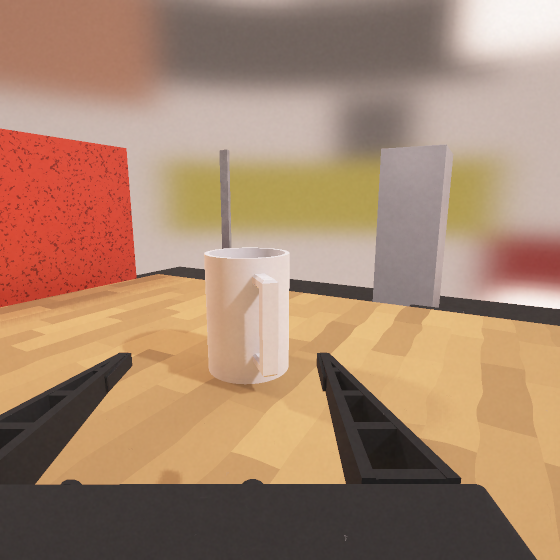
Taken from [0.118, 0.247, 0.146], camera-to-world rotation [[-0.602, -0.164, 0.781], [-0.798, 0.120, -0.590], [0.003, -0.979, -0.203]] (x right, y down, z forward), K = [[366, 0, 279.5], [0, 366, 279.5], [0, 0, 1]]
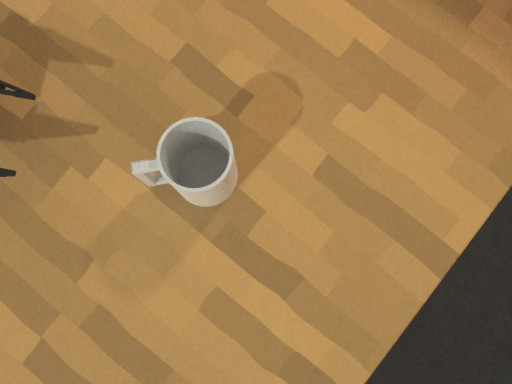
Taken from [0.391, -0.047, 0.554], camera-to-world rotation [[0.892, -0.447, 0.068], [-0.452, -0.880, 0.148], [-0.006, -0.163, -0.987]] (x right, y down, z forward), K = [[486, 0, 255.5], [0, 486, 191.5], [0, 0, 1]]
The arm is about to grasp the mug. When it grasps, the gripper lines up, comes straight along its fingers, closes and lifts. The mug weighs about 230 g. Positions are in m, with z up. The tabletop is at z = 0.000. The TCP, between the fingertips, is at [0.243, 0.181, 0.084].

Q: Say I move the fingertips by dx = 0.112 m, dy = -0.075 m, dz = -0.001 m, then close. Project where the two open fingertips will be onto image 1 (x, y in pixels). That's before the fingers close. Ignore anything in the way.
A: [192, 287] and [290, 287]

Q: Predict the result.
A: It's held firmly, and lifts cleanly.
